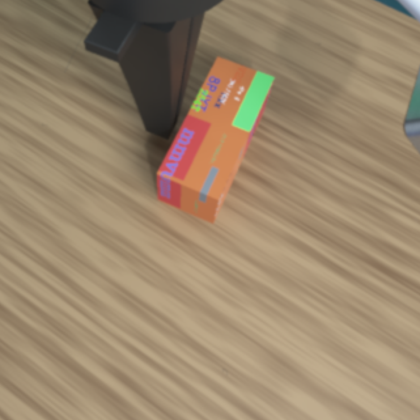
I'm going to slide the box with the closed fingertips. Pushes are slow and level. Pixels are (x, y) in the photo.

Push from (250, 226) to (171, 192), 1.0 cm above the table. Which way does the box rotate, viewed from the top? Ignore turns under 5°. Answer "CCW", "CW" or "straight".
CW
